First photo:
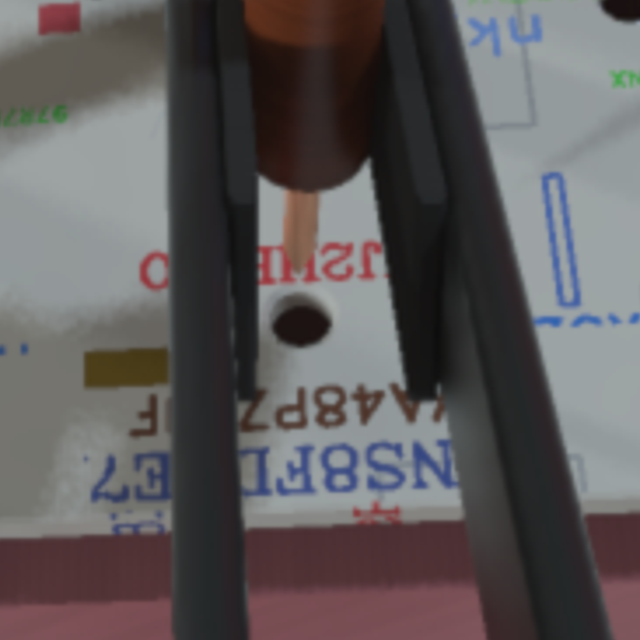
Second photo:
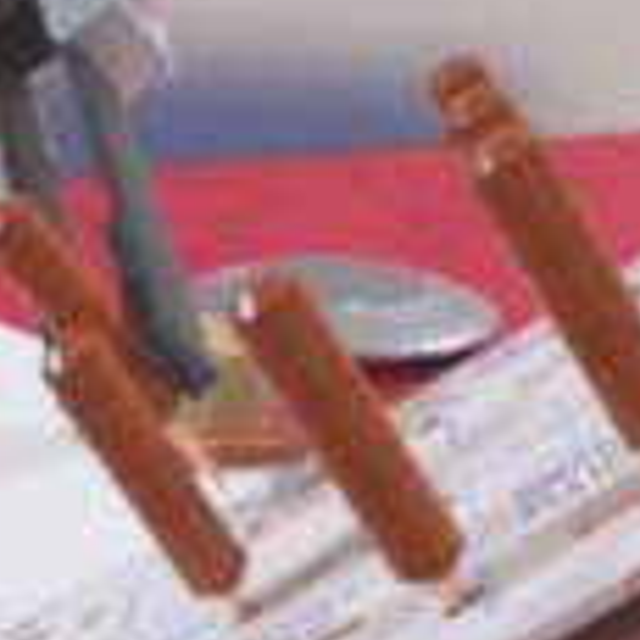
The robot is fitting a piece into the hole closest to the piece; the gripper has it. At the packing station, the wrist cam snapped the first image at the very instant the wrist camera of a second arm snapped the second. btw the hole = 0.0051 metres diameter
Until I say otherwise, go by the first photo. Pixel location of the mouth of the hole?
[300, 316]
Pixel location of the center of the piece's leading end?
[297, 273]
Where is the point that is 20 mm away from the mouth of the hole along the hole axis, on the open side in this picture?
[288, 179]
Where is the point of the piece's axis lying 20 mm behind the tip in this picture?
[307, 114]
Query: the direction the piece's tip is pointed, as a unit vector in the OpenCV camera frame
[0.05, 0.67, 0.74]
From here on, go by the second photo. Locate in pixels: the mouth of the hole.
[252, 526]
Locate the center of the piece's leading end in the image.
[228, 491]
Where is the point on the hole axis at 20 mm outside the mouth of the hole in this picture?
[179, 419]
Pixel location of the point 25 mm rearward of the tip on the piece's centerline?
[123, 365]
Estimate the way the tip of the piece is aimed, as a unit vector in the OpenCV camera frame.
[0.60, 0.76, 0.24]
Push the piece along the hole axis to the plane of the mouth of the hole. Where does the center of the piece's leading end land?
[252, 526]
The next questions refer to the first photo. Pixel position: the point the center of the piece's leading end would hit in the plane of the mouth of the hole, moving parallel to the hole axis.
[301, 315]
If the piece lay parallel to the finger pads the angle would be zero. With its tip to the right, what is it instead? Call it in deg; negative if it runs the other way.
0
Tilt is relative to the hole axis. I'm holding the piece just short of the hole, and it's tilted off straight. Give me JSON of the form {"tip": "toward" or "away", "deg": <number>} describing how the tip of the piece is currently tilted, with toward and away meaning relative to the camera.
{"tip": "toward", "deg": 3}
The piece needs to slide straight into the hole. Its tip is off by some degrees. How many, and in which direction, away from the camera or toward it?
3 degrees, toward the camera.
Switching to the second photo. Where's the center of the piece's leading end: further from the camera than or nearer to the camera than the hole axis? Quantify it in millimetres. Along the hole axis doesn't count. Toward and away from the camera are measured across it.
0.0 mm
